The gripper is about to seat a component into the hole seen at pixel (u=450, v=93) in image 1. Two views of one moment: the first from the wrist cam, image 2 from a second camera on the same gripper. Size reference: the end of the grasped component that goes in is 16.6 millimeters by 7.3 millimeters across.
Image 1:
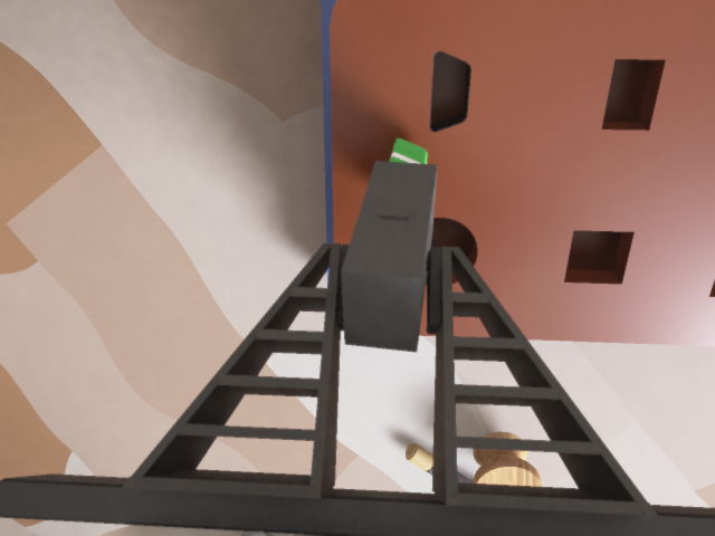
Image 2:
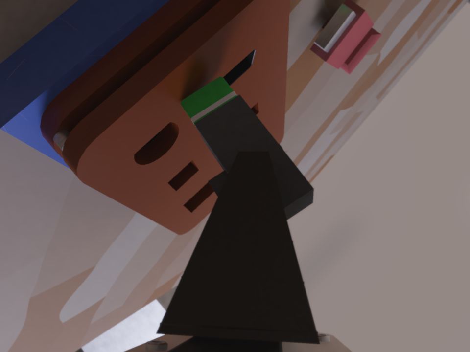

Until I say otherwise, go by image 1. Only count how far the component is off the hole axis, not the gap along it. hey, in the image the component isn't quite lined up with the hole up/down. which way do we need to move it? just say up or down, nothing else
up
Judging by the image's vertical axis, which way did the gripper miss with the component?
Down
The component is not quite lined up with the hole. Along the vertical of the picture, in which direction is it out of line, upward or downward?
Downward
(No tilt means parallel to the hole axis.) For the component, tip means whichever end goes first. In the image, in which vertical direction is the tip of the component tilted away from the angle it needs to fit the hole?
Up
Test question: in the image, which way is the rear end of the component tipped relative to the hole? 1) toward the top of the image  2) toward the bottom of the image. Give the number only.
2
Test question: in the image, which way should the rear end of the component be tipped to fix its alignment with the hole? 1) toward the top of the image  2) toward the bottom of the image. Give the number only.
1
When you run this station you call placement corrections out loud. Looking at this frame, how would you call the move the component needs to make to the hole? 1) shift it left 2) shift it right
2
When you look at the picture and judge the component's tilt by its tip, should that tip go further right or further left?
The tip should go further left.
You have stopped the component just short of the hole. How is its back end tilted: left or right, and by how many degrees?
Left, 6°
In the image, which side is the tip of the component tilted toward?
Right
